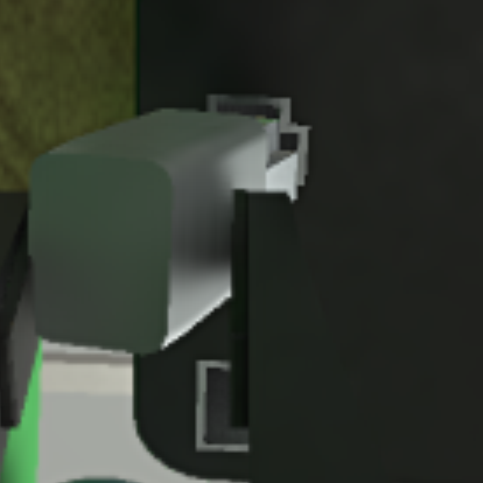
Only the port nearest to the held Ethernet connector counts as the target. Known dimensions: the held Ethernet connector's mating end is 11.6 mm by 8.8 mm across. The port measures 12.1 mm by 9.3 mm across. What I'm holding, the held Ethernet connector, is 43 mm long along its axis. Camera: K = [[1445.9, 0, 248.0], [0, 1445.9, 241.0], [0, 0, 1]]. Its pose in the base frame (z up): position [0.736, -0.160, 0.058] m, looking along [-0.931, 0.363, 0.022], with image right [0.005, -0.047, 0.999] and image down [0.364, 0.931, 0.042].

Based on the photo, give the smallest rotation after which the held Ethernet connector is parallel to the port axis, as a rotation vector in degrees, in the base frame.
[3, -16, 19]
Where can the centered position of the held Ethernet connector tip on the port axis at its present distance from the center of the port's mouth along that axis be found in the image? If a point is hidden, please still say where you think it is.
(246,192)
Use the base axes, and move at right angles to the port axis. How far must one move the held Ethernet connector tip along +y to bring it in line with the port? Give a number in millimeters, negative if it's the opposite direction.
2.7
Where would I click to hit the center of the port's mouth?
(246,152)
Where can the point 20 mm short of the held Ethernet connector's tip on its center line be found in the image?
(189,202)
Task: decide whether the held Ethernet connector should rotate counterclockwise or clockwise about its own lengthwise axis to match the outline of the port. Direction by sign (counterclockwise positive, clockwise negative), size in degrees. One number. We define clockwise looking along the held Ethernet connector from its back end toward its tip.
-2.7
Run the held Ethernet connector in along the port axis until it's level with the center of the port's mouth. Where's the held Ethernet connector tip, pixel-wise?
(247,130)
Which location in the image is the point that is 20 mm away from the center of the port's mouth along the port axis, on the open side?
(245,246)
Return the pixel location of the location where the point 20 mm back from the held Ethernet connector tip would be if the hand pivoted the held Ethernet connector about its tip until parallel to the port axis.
(245,272)
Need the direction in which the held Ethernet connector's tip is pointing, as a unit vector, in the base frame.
[-0.95, 0.15, 0.28]
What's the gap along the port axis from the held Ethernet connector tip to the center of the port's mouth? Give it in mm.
9.1 mm
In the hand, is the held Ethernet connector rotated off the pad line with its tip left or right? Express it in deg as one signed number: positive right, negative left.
15.6
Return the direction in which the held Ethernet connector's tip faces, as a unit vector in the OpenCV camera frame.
[0.27, -0.20, 0.94]
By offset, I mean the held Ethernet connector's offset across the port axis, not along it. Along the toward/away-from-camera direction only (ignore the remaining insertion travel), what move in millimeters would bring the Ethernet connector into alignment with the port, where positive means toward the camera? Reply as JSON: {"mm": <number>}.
{"mm": -2.8}
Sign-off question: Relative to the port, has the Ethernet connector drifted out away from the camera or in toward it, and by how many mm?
In toward the camera, 2.8 mm
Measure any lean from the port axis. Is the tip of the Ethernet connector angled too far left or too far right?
Too far right
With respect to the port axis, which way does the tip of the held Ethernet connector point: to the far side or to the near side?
far side
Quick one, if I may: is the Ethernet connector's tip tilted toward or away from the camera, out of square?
Away
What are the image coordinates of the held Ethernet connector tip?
(246,170)
